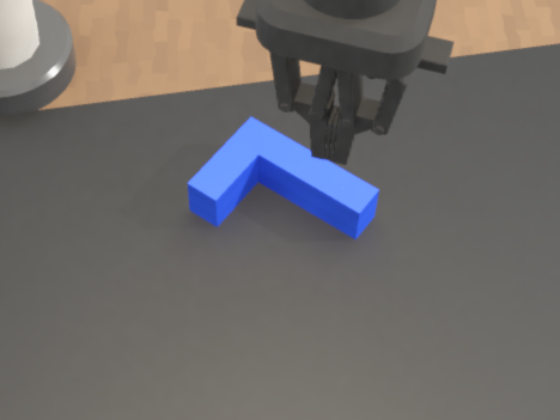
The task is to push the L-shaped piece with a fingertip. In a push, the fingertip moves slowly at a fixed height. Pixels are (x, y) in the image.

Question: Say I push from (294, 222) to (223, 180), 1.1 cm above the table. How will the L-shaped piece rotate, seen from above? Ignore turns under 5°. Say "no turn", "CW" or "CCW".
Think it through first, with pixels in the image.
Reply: In the image, it goes mostly left.
The center of mass is at (278, 179).
The push's line passes below the center of mass.
Pushing left, below the center of mass, turns it clockwise.
Answer: CW
